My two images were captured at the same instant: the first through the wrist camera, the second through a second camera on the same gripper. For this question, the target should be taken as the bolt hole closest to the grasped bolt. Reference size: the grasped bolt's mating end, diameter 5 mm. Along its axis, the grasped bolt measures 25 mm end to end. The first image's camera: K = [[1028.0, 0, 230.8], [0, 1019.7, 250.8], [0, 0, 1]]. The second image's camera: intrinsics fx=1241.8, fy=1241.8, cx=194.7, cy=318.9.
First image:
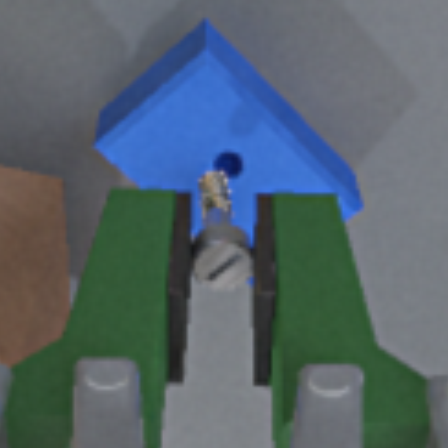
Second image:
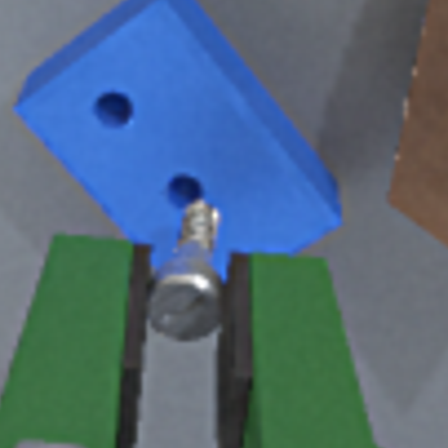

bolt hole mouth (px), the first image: [228, 165]
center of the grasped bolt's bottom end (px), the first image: [213, 183]
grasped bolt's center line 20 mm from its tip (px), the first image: [221, 249]
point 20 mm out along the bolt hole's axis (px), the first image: [232, 227]
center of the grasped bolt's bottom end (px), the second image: [201, 217]
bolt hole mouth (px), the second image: [184, 193]
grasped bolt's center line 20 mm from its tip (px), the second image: [187, 290]
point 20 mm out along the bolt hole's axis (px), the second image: [175, 263]
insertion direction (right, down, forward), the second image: [0.04, -0.54, 0.84]
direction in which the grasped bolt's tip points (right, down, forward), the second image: [0.09, -0.52, 0.85]
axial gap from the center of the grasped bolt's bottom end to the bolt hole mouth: 6 mm
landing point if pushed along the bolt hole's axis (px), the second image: [203, 196]
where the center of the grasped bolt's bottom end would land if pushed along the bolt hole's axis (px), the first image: [212, 164]

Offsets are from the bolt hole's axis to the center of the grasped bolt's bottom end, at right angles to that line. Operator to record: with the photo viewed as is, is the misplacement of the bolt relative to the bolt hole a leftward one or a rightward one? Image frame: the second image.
Rightward

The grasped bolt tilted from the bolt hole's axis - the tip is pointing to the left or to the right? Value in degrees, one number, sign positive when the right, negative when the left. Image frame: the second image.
3

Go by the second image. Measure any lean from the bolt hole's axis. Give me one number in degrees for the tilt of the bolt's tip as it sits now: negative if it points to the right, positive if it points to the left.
-3°

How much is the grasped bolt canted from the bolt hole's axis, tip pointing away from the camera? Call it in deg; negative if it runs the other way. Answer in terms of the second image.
1

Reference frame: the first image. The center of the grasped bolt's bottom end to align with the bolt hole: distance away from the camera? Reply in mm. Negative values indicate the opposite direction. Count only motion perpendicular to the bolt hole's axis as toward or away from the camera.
0

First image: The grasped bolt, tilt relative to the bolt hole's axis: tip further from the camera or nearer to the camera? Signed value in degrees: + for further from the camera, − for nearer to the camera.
-1
